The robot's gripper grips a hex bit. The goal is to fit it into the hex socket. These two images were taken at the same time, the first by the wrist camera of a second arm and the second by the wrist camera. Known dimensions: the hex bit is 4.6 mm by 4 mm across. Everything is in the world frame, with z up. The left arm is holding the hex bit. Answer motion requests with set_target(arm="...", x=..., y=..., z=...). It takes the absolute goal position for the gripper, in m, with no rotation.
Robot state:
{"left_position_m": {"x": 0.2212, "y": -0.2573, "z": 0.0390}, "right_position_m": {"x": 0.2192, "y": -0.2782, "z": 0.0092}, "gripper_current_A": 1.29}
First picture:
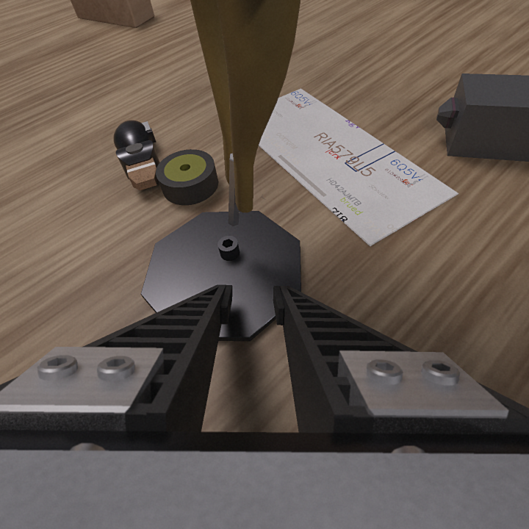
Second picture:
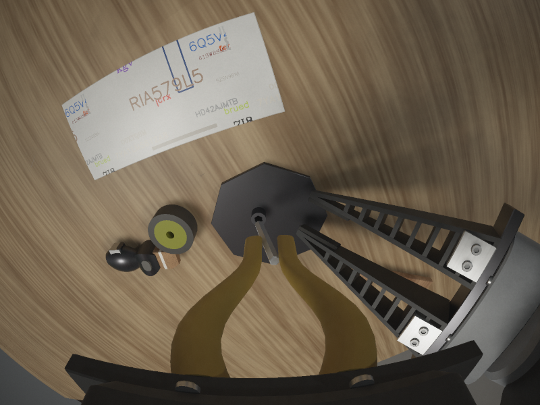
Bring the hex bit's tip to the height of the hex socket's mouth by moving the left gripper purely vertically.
set_target(arm="left", x=0.2212, y=-0.2573, z=0.0271)

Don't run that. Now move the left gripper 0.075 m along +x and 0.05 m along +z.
set_target(arm="left", x=0.2962, y=-0.2573, z=0.0890)
